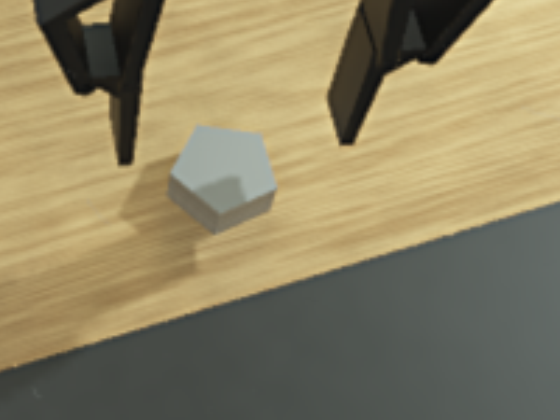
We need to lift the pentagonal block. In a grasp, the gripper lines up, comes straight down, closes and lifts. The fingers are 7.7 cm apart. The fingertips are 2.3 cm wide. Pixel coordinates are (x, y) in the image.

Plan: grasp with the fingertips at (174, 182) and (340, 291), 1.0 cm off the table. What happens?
A finger hits the pentagonal block on the way in.
